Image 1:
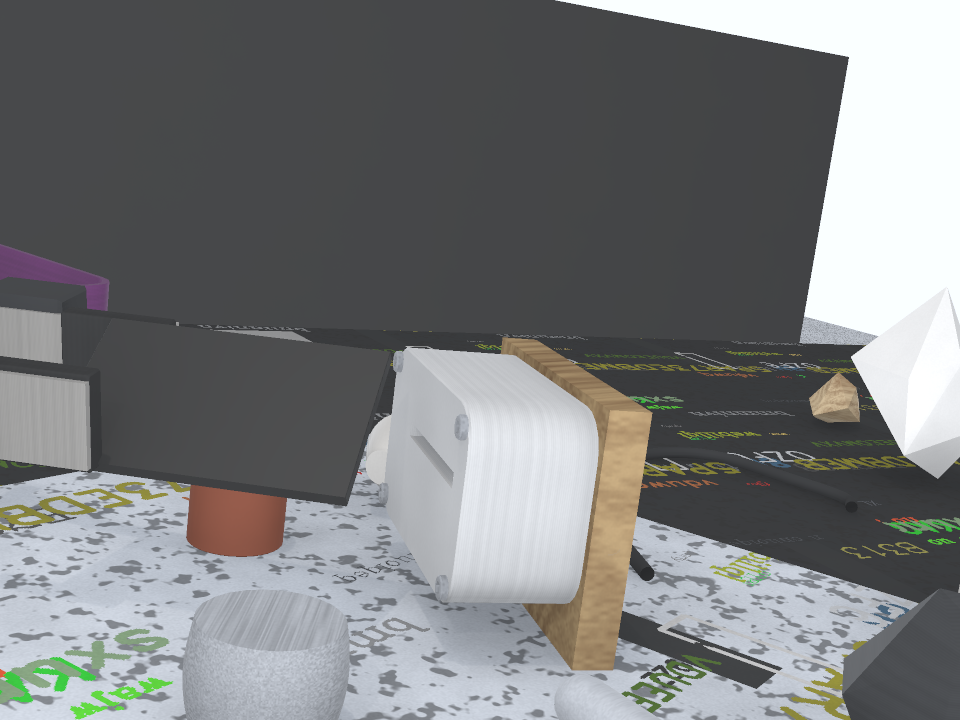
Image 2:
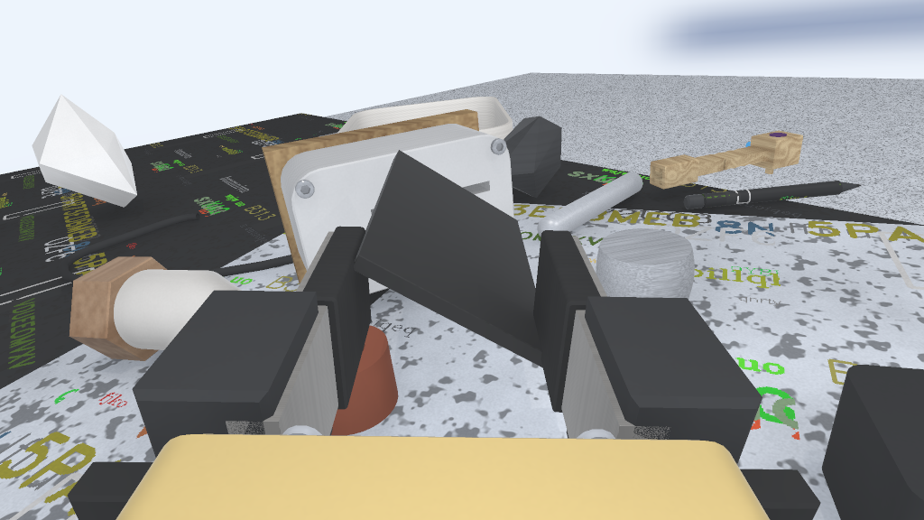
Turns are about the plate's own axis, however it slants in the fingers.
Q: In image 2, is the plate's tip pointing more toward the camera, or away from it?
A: away
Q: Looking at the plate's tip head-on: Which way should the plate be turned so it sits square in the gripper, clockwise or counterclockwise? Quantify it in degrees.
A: clockwise, 31 deg
